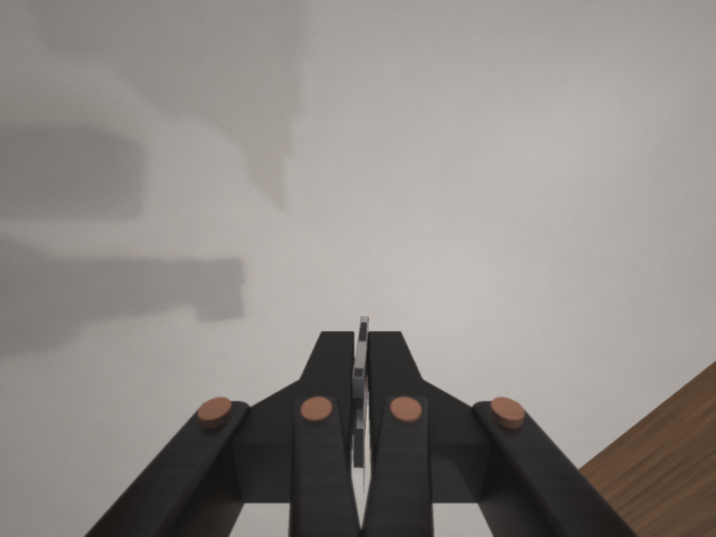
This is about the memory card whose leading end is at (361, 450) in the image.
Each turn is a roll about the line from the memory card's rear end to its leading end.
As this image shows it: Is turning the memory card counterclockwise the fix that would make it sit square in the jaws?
Yes
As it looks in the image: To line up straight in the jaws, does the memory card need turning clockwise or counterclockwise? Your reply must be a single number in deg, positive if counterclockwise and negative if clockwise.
4
